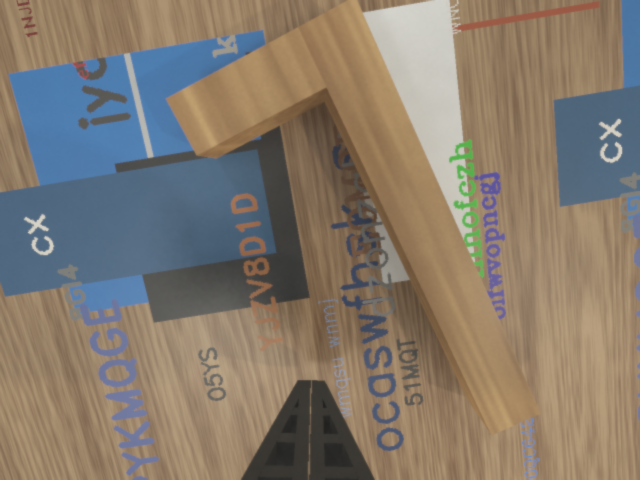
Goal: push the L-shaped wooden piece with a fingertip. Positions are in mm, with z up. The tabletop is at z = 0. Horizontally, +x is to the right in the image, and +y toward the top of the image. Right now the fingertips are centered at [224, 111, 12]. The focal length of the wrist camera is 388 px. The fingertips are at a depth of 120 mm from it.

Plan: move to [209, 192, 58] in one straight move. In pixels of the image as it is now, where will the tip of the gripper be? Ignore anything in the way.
[212, 76]

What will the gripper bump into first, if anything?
Nothing

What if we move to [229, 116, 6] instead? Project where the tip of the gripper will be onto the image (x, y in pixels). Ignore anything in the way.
[326, 365]
